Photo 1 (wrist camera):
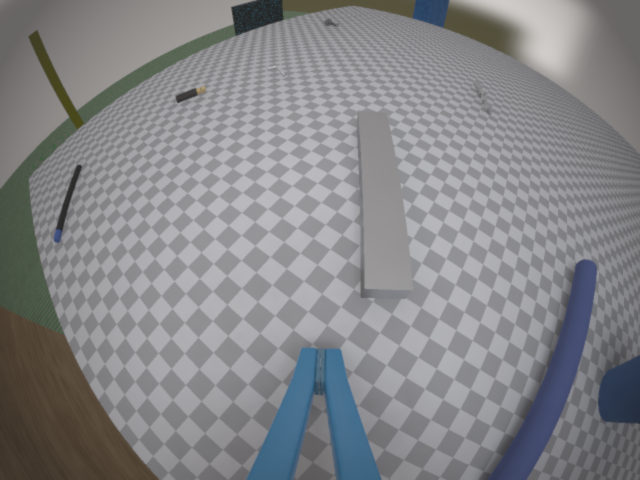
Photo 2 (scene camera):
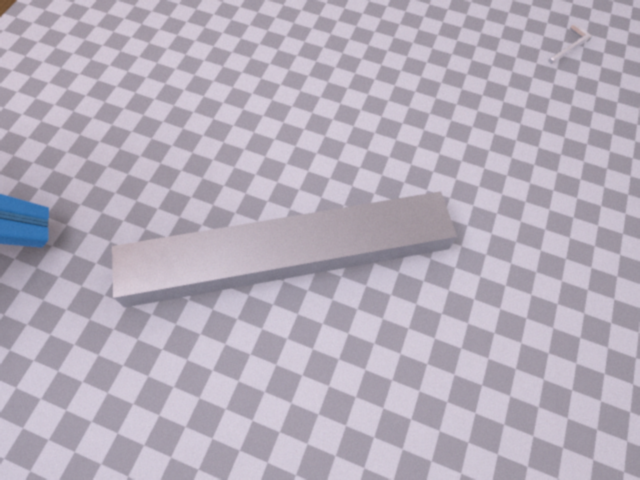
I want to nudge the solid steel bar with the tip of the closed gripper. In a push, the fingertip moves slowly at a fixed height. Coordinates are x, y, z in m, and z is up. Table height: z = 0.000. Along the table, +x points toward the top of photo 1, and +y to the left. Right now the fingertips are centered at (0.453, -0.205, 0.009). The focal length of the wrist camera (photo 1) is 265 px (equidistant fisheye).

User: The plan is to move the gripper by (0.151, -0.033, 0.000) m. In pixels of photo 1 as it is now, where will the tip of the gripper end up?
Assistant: (361, 152)

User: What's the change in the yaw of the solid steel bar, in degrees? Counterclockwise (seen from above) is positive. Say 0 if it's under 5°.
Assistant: 0

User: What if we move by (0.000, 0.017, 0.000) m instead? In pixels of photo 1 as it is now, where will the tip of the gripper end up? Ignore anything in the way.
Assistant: (287, 354)
